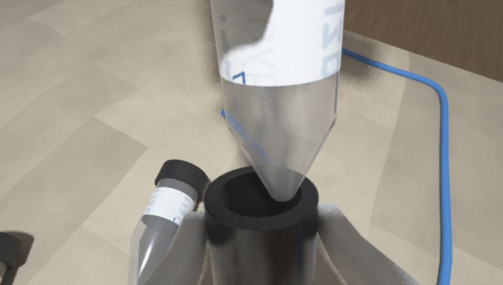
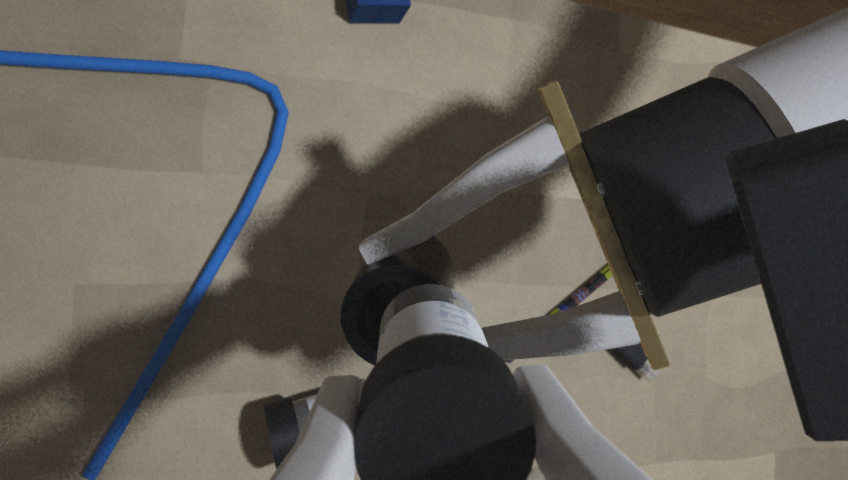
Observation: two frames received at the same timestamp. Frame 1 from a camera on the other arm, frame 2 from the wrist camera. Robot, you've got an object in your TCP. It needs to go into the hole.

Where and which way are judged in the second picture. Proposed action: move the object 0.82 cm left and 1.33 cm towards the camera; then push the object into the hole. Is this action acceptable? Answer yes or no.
No. That move goes the wrong way. Tilt the object's rear end 6 degrees left, pivoting on its tip. Shift the object 0.82 cm left and 1.33 cm away from the camera. Then push it straight in.
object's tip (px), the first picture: [282, 193]
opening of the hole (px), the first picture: [260, 191]
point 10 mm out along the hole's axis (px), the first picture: [259, 166]
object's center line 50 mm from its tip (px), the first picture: [276, 16]
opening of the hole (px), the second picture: [396, 320]
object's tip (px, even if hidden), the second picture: [425, 299]
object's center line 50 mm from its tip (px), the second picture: [435, 373]
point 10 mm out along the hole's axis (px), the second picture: [393, 331]
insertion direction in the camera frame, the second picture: [0.06, -0.25, 0.97]
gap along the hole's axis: 0.81 cm
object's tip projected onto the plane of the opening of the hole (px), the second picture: [426, 290]
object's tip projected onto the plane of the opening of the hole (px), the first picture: [282, 215]
